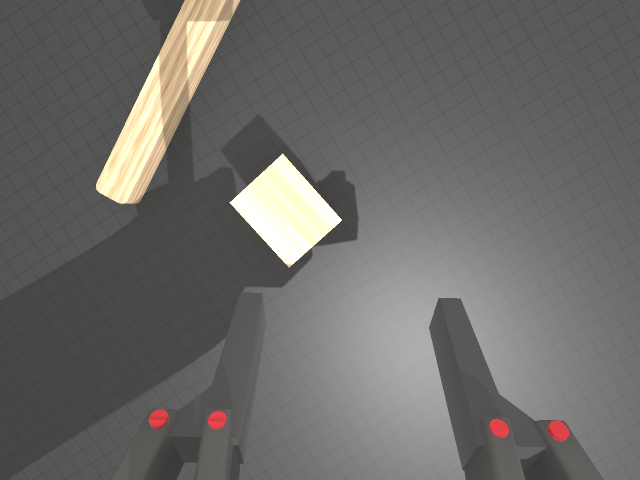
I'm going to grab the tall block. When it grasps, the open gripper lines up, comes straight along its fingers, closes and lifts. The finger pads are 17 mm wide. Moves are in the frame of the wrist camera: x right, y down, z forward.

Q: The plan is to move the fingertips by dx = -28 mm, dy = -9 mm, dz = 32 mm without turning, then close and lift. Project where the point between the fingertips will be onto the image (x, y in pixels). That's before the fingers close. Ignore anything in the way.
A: (280, 277)

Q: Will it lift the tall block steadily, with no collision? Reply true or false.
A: false

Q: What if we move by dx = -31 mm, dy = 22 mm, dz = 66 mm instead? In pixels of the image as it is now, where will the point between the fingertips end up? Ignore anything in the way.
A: (280, 329)

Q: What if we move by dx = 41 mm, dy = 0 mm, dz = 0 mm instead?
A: (462, 311)

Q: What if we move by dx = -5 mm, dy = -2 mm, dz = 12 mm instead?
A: (333, 300)

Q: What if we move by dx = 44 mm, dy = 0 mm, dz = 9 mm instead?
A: (462, 307)

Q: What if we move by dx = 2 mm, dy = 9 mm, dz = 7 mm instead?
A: (351, 331)

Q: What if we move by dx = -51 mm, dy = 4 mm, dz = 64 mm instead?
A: (242, 296)

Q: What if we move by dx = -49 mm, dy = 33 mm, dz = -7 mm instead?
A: (206, 412)

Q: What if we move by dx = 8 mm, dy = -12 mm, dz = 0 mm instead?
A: (371, 277)
